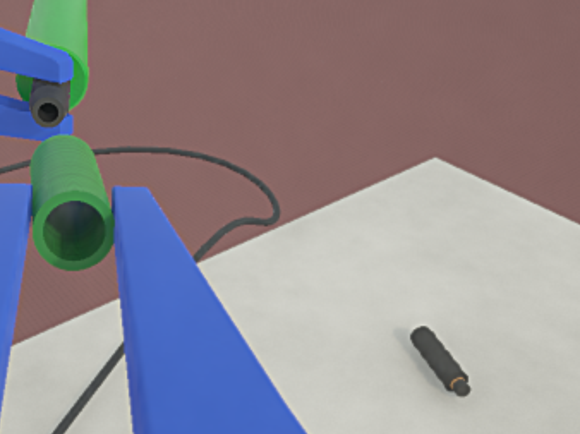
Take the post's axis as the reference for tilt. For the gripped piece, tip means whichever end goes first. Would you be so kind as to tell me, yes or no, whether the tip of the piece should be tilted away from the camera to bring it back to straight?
No
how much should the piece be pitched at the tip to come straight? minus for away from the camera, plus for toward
+9°
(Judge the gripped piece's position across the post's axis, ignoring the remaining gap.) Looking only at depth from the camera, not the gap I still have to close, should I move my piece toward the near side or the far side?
Toward the near side.
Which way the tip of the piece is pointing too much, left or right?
It points too much to the left.
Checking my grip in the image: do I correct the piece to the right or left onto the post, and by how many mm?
Left, 3 mm
